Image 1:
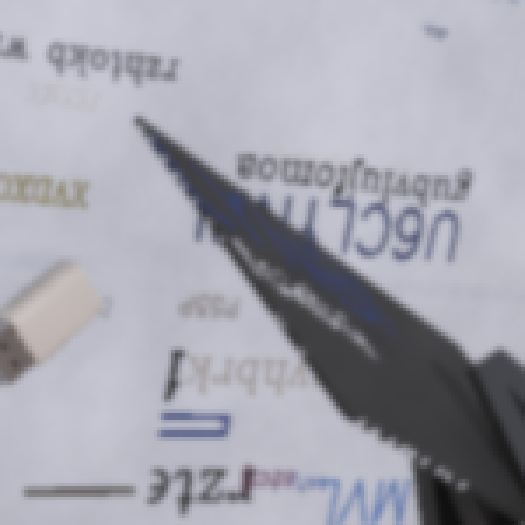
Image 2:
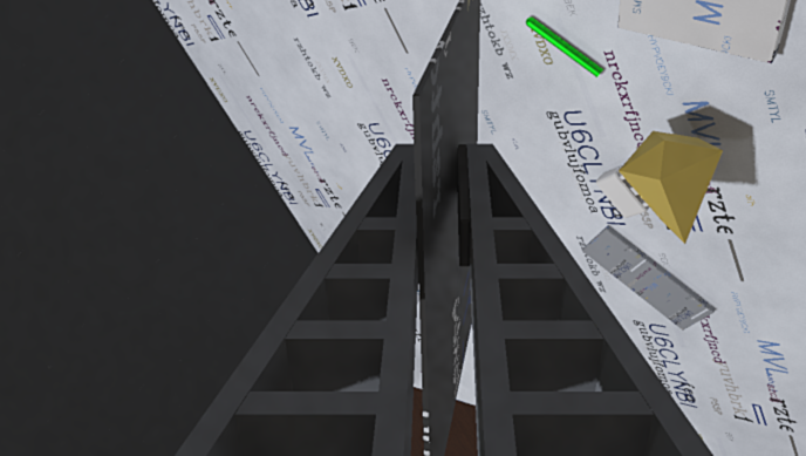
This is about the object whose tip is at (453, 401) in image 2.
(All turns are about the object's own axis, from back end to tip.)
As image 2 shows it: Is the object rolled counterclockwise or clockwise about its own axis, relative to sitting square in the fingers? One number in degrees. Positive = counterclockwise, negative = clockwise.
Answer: -10
